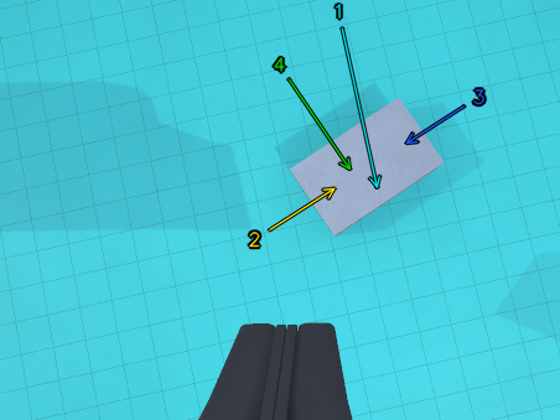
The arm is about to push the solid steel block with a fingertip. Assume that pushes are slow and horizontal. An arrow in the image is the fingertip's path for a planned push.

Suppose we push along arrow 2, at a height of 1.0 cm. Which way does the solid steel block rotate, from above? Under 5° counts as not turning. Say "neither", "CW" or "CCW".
neither
